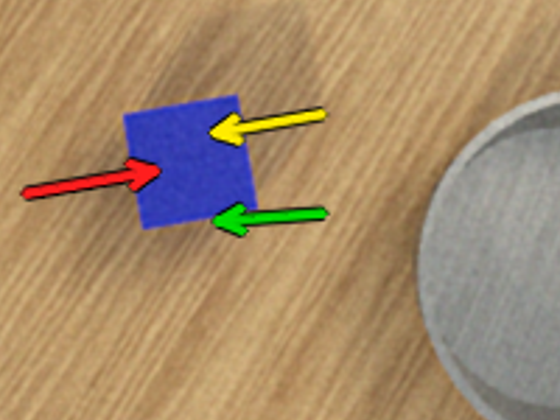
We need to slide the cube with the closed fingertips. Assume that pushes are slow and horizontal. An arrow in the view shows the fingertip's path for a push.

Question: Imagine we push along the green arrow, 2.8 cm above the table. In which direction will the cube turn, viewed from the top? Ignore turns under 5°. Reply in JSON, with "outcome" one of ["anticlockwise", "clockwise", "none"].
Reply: {"outcome": "clockwise"}
